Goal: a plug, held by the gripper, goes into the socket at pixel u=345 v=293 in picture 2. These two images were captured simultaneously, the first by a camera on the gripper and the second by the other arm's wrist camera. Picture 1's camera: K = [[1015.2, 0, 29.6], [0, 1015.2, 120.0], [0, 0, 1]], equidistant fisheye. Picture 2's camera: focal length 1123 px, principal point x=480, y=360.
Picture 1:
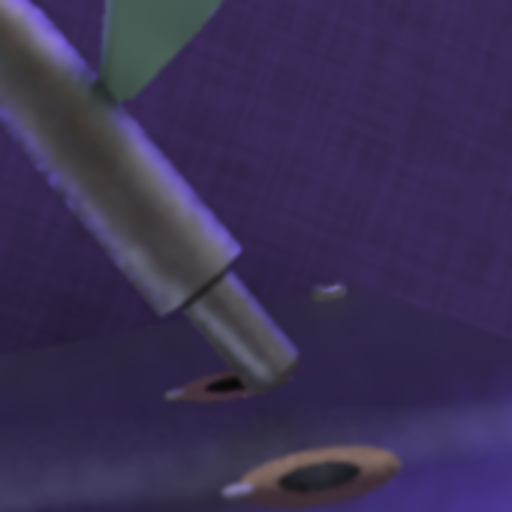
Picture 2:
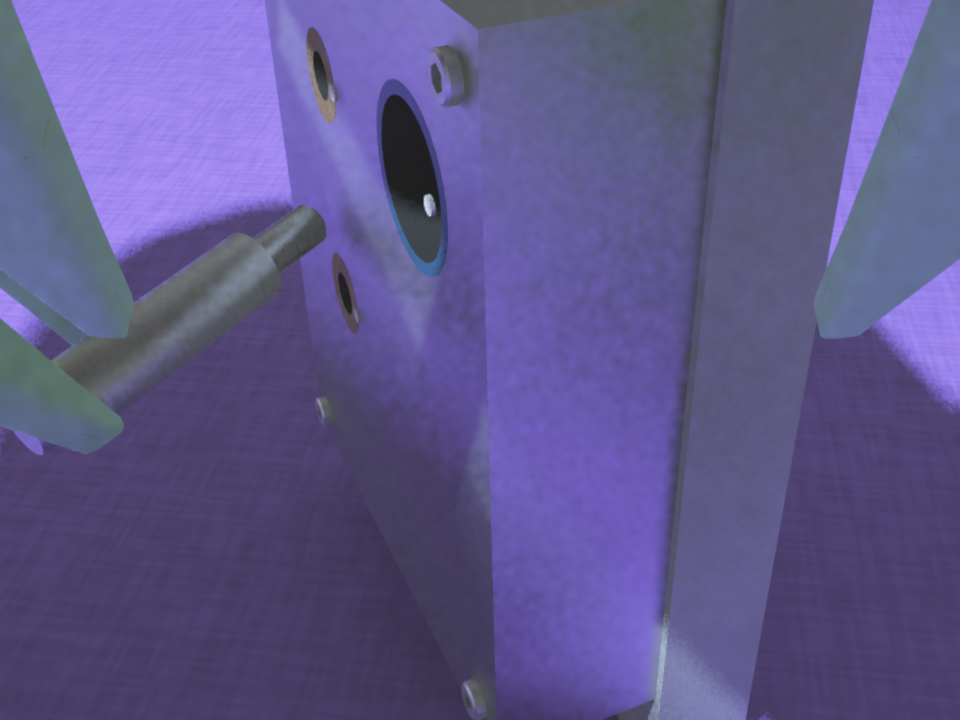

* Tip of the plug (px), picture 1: x=279, y=378
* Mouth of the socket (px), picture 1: x=233, y=384
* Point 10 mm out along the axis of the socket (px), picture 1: x=217, y=284
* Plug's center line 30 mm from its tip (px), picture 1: x=61, y=115
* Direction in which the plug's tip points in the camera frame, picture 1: [0.63, 0.76, -0.16]
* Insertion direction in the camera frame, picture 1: [0.18, 0.98, -0.04]
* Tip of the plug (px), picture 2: x=315, y=220
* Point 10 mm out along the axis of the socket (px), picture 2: x=272, y=311
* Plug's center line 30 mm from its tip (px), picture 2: x=135, y=351
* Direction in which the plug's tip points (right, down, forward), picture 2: [0.60, -0.57, 0.56]
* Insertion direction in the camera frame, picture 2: [0.92, -0.25, 0.31]
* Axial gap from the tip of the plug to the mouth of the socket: 2 mm
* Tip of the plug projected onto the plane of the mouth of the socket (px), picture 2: x=332, y=216
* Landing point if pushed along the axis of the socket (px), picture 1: x=283, y=402

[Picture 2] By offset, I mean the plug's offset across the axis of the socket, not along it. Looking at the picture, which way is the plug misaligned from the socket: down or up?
Up

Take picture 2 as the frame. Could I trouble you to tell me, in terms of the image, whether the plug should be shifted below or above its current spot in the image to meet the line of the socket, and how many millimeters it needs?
Below, 10 mm

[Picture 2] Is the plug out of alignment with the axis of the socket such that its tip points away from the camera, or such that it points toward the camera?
Away

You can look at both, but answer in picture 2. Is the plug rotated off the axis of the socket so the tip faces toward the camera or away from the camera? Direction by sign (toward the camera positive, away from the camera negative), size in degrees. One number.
-22

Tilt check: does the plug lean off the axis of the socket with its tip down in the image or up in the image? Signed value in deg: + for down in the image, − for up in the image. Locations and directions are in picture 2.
-21

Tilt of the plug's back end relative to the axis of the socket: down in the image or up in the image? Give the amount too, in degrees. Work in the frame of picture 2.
Down, 21°

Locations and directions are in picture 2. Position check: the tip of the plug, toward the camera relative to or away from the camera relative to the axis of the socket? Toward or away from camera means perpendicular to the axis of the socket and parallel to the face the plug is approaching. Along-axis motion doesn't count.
Toward

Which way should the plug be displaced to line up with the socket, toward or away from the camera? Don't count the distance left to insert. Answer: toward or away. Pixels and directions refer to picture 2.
away
